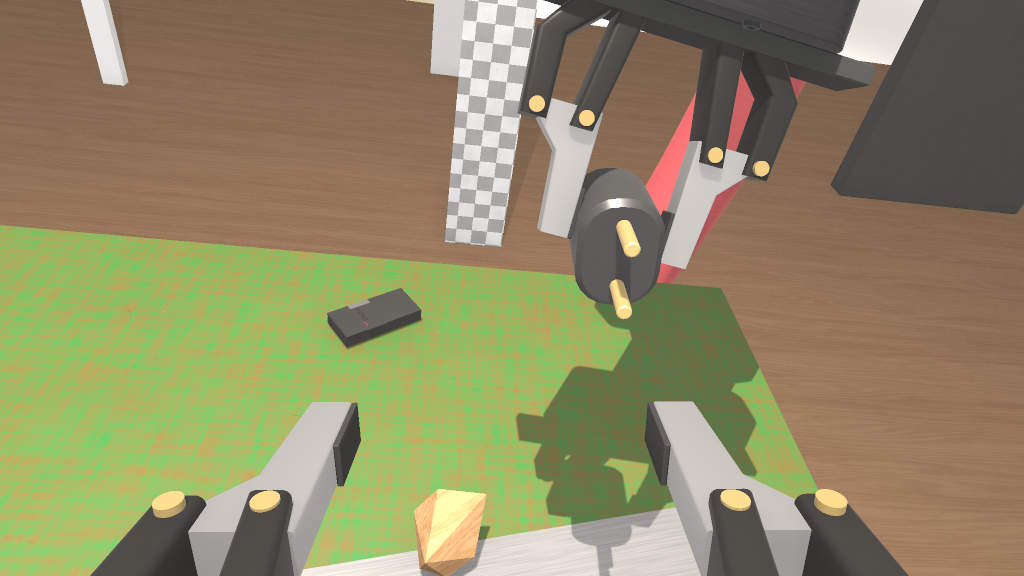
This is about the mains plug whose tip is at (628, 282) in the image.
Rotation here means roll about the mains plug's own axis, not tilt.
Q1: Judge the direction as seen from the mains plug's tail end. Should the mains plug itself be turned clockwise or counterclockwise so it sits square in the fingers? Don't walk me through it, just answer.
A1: Counterclockwise
